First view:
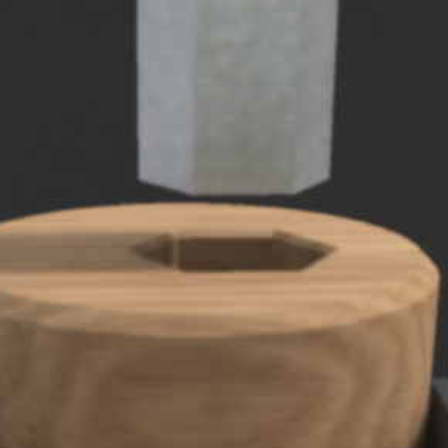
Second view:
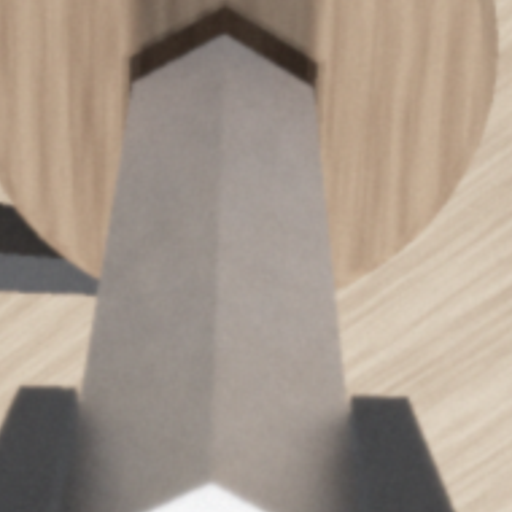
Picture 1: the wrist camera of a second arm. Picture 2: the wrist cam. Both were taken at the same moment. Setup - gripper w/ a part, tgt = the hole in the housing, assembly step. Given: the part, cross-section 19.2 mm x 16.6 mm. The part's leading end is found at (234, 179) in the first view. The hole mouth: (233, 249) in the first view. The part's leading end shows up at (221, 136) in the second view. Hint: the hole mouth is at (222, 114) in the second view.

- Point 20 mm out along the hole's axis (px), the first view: (237, 43)
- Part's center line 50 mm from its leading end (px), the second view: (215, 342)
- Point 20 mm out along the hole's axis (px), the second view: (220, 180)
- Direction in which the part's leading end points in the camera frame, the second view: [0.02, -0.45, 0.89]
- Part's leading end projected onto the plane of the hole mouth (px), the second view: (222, 114)
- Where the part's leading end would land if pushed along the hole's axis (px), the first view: (233, 249)
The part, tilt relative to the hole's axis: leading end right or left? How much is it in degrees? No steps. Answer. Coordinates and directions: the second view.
0°
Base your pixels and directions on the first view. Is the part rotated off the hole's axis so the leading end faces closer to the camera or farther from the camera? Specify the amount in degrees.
0°
